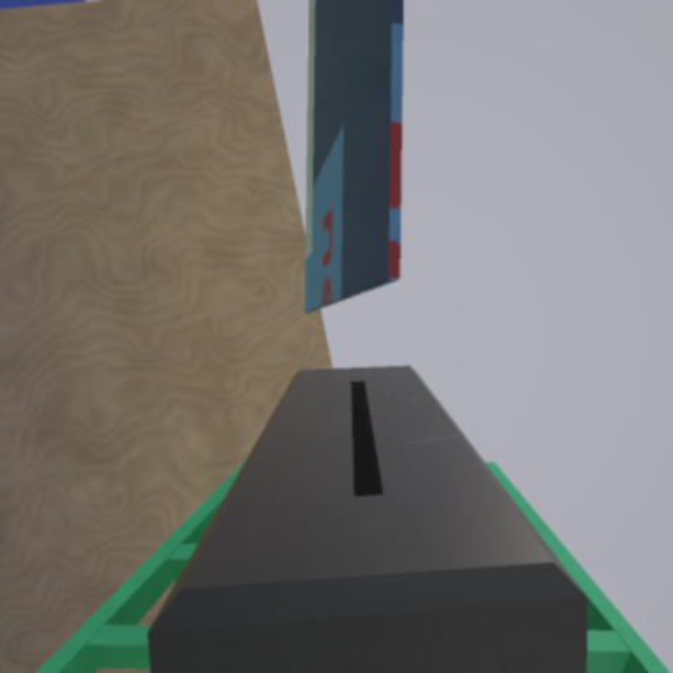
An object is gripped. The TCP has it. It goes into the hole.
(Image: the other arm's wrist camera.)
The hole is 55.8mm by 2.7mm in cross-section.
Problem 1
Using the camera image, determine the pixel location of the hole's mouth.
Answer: (361, 417)

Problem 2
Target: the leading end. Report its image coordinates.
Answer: (333, 303)

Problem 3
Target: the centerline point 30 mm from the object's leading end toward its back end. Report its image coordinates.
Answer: (336, 62)

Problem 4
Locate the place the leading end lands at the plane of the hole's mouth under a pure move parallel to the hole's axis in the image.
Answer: (338, 435)

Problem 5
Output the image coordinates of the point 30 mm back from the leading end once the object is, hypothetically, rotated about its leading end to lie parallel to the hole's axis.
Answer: (323, 48)

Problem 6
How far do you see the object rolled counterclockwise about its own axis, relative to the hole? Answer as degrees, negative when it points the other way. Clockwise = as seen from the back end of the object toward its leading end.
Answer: +11

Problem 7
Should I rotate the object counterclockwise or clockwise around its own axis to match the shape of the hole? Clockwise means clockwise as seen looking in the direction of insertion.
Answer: clockwise

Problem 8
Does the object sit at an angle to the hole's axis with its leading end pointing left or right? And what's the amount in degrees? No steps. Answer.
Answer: left, 3 deg

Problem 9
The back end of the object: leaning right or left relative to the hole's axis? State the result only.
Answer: right

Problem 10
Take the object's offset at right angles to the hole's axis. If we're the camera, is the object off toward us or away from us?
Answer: toward us

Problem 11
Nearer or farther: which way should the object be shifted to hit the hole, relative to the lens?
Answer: Farther

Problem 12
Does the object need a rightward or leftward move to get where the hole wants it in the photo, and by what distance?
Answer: Rightward, 3.2 mm

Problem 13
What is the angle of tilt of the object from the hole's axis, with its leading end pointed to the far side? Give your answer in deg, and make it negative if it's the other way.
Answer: -6

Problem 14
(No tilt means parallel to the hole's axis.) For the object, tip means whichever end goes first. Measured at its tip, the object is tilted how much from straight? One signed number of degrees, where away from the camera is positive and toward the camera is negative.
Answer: -6°
